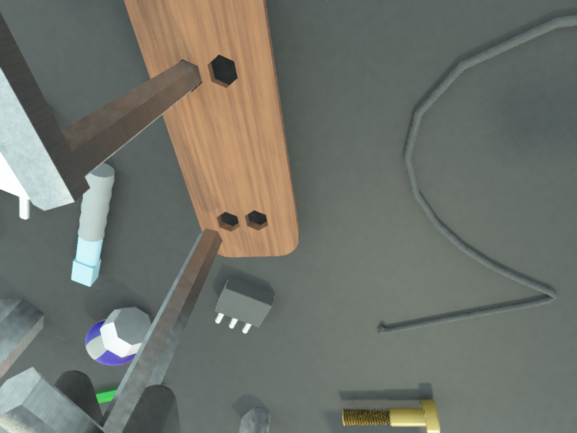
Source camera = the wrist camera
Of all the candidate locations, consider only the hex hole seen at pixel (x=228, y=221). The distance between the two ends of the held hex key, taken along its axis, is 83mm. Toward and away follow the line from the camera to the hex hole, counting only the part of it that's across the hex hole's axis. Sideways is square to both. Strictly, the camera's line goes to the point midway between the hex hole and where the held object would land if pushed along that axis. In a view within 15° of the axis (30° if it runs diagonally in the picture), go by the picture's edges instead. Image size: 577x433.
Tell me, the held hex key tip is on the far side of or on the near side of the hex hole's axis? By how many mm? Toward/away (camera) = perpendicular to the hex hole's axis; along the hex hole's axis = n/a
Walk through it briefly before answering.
Tip at (211, 236), hex hole at (228, 221)
Gap along the axis ≈ 9.8 mm
Pushed straight in, it lands at (218, 222)
Its miss has a component of 4.4 px to the far side
Scale that way ≈ 1.87 px/mm
Offset = 4.4 / 1.87 = 2.4 mm
Final answer: Far side, 2.4 mm
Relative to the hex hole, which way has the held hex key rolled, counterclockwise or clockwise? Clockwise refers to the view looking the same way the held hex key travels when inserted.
Counterclockwise
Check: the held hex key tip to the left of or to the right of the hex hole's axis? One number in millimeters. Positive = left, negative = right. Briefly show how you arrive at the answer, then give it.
Tip at (211, 236), hex hole at (228, 221)
Gap along the axis ≈ 9.8 mm
Pushed straight in, it lands at (218, 222)
Its miss has a component of 9.0 px left
Scale that way ≈ 2.44 px/mm
Offset = 9.0 / 2.44 = 3.7 mm
Final answer: 3.7
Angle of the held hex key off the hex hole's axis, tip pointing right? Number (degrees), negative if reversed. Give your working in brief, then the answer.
Tip at (211, 236)
50 mm back along its center line: (158, 347)
If it were straight, that would be at (158, 347)
The difference has a component of 0.0 px right
At about 3.67 px/mm, that's 0.0 / 3.67 = 0.0 mm
Its tail end leans asin(0.0 / 50) = 0° that way
Final answer: 0
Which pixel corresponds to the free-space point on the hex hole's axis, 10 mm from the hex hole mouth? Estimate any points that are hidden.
(221, 236)
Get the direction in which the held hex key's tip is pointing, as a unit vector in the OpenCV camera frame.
[0.12, -0.57, 0.82]
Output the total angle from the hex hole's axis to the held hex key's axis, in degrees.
0 degrees
